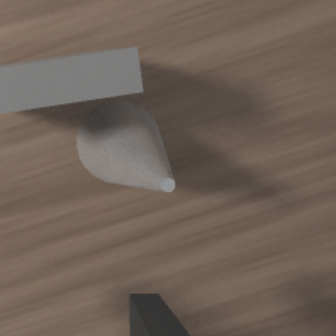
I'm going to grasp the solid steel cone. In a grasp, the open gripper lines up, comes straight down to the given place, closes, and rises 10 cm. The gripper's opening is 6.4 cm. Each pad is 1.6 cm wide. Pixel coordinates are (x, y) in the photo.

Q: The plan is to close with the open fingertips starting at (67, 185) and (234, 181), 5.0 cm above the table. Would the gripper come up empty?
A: No
